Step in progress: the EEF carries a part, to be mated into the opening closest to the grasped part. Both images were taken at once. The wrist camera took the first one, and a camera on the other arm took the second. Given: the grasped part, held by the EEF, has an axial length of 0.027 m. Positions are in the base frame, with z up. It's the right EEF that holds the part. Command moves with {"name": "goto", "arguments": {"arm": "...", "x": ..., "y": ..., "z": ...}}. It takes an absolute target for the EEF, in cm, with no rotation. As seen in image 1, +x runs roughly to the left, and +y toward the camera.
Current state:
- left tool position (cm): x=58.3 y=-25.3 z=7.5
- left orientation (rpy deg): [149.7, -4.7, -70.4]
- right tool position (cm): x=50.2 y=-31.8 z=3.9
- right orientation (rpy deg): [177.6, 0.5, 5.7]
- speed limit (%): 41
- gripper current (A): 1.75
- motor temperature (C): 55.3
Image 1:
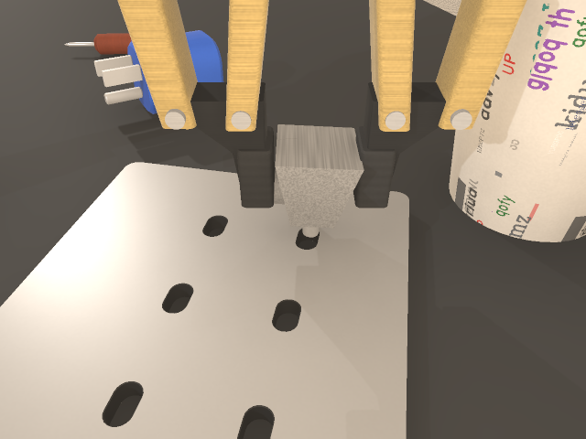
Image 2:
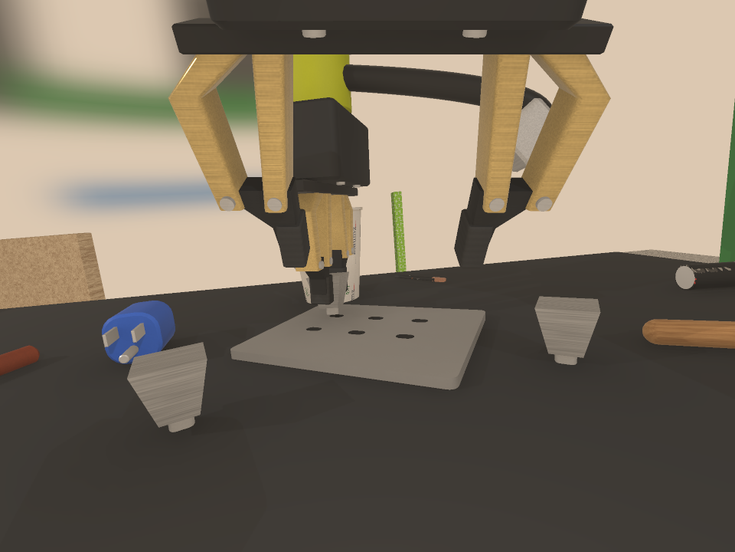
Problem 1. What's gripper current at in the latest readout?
1.75 A
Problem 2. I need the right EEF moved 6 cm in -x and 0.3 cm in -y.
{"name": "goto", "arguments": {"arm": "right", "x": 44.2, "y": -32.1, "z": 3.9}}
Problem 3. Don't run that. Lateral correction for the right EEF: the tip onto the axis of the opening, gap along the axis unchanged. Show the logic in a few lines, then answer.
Now at x=50.2 y=-31.8 z=3.9
Move by x=0.0 y=0.3 z=0.0
x: 50.2 + 0.0 = 50.2
y: -31.8 + 0.3 = -31.5
z: 3.9 + 0.0 = 3.9
Answer: {"name": "goto", "arguments": {"arm": "right", "x": 50.2, "y": -31.5, "z": 3.9}}
